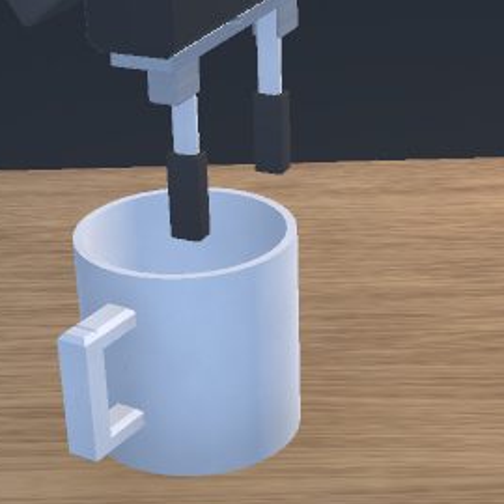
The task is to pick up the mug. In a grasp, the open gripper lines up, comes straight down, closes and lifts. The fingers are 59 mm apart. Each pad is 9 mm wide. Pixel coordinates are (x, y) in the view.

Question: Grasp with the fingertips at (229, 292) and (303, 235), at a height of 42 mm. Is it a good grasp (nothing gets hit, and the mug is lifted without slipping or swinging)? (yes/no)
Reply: yes
